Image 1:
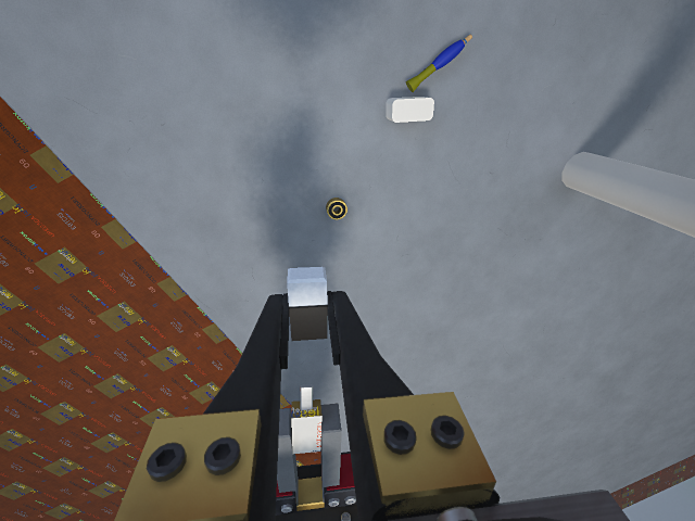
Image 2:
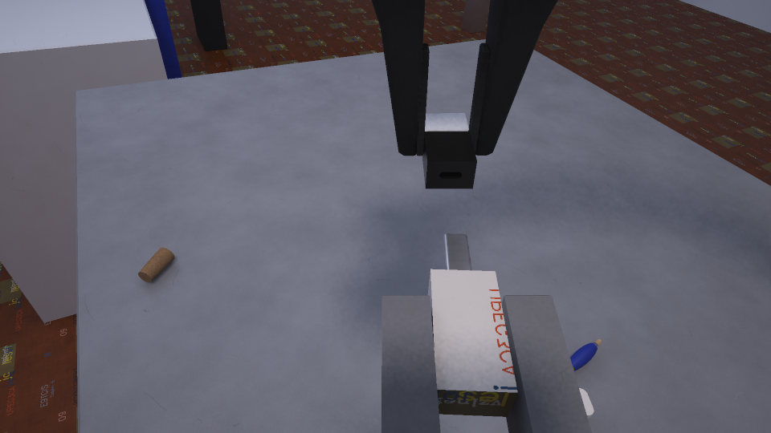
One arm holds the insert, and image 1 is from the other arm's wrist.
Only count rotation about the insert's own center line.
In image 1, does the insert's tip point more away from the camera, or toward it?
Toward
